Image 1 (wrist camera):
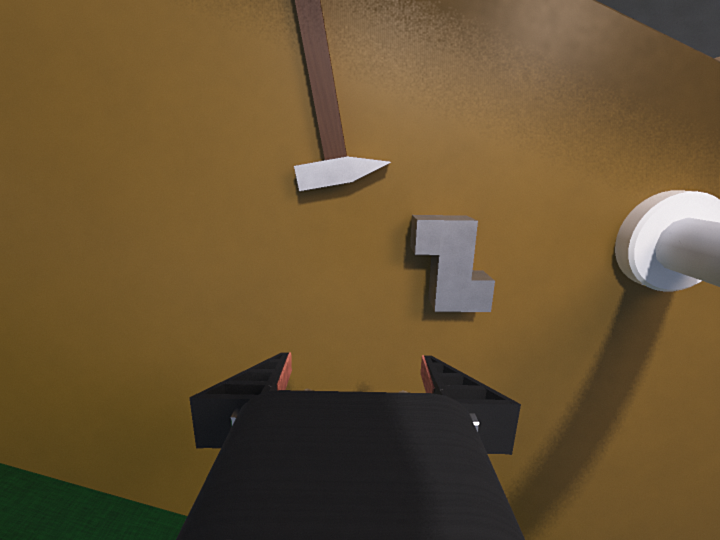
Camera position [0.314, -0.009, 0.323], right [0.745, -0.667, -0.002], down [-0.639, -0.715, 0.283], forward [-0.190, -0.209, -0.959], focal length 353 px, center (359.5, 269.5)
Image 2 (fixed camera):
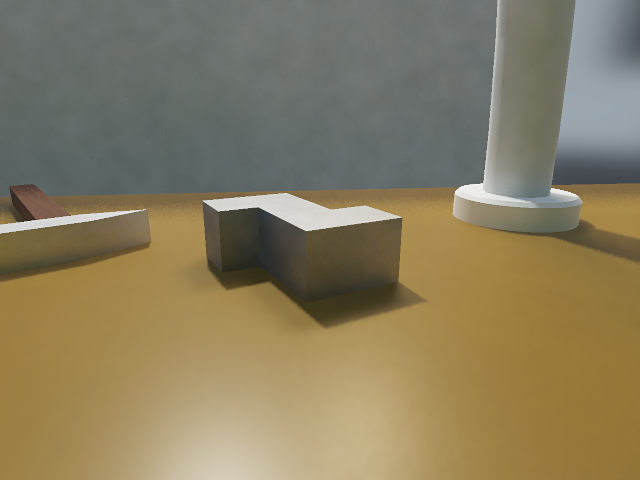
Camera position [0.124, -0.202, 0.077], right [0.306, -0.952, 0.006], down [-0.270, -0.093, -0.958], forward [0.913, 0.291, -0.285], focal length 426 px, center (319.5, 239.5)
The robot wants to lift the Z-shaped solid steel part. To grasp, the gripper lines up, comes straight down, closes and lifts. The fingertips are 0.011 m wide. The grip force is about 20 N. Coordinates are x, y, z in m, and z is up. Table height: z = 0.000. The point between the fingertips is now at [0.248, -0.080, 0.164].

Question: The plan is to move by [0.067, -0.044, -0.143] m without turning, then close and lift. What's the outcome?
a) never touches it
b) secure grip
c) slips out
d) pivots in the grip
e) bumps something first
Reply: b
